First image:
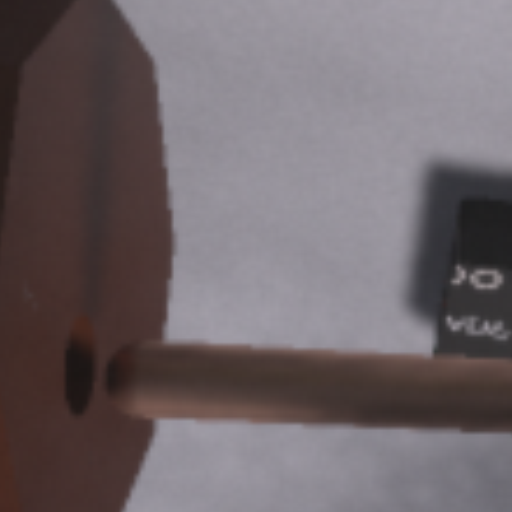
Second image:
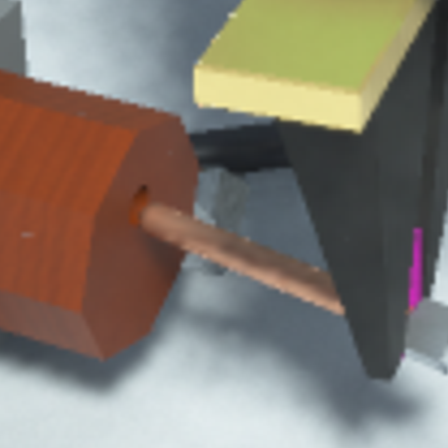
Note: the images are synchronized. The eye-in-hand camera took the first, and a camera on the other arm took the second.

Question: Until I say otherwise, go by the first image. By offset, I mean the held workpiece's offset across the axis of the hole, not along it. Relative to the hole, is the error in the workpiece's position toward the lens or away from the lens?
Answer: Away from the lens

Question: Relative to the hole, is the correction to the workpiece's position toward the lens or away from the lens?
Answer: Toward the lens

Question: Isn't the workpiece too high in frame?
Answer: No

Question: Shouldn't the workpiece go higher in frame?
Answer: Yes

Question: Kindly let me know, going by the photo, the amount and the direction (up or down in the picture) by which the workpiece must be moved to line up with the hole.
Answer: Up, 0.7 mm

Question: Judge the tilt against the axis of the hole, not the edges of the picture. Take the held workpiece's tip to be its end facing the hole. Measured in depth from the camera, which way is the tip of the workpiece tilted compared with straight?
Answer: Toward the camera
